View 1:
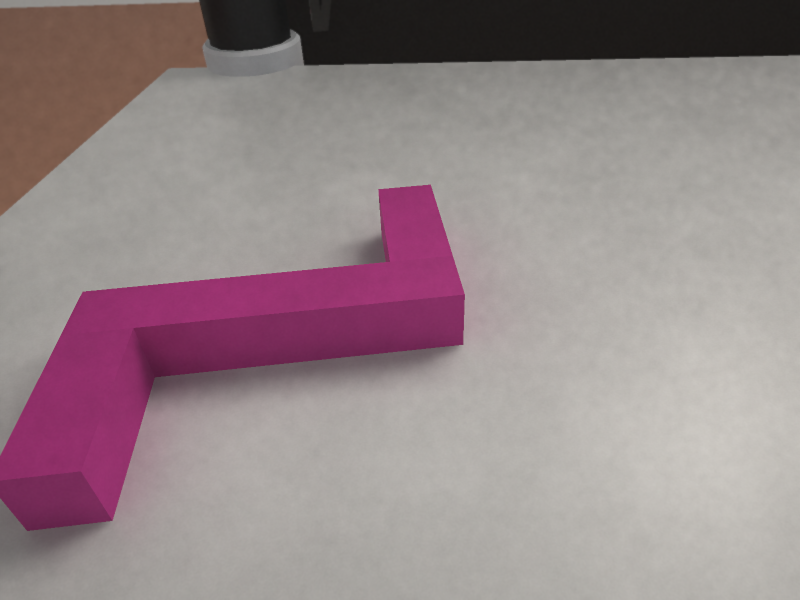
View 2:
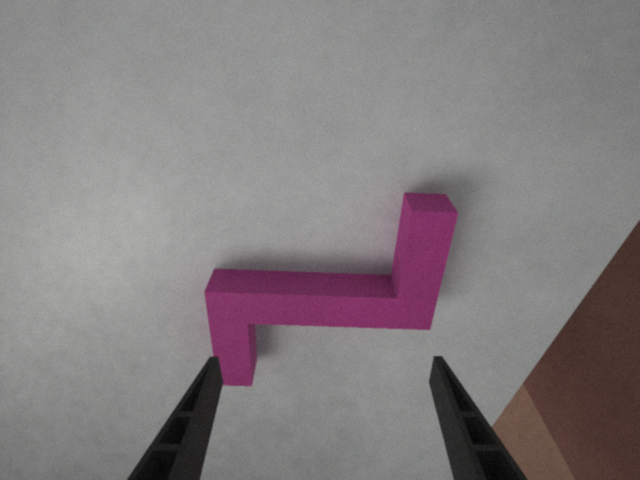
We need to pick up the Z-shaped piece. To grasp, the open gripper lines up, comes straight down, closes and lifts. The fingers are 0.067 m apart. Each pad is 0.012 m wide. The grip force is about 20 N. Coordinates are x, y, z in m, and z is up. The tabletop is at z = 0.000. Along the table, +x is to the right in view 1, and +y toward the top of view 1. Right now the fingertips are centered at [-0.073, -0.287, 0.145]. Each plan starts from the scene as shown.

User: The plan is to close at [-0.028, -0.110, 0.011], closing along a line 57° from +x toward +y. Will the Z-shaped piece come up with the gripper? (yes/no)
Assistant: no

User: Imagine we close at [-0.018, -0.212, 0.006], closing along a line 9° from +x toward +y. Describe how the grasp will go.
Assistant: A finger hits the Z-shaped piece on the way in.

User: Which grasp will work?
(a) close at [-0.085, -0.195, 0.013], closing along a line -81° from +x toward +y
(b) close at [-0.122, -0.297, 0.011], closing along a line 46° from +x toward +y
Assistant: (a)

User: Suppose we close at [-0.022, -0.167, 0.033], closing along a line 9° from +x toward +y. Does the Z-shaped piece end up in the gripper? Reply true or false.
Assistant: false

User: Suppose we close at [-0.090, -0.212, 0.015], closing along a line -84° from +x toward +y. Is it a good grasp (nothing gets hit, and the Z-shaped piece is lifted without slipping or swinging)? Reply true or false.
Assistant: true

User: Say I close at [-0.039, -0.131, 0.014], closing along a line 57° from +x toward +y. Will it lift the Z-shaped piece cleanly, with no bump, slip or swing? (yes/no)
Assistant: no

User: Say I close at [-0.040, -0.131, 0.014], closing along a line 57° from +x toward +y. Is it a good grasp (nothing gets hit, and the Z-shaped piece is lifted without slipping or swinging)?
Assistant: No.

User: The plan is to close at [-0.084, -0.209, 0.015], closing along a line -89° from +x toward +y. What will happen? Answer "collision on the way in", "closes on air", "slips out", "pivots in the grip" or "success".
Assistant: success

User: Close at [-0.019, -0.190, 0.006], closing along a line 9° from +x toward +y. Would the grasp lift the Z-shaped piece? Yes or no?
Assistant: No
